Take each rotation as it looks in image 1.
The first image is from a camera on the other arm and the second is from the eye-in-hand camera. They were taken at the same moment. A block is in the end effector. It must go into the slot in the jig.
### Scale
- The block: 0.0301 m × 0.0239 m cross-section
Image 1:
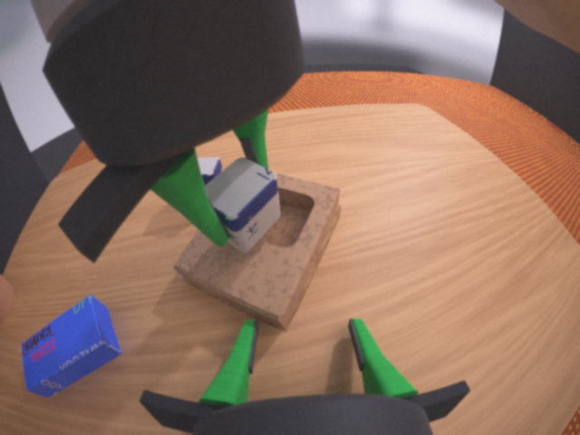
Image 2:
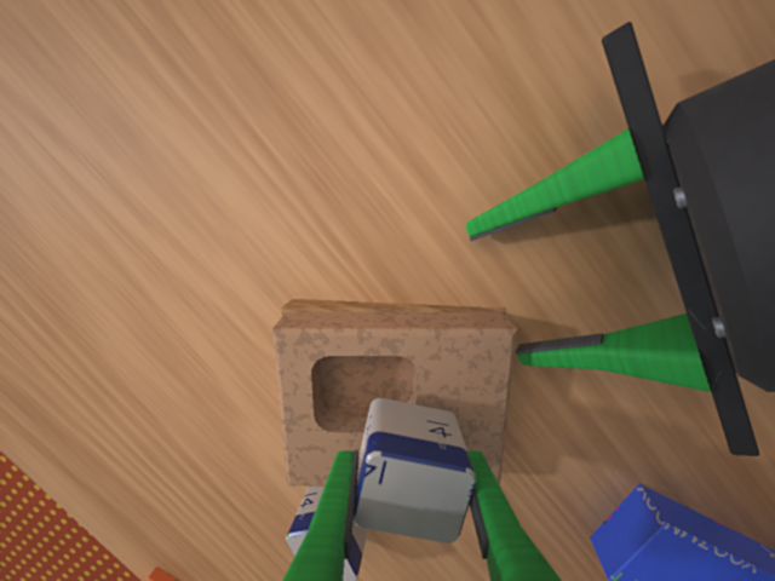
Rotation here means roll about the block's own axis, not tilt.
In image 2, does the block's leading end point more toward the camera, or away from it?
Away

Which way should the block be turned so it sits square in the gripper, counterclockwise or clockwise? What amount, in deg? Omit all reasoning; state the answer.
12° counterclockwise

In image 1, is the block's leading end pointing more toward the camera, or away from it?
Away
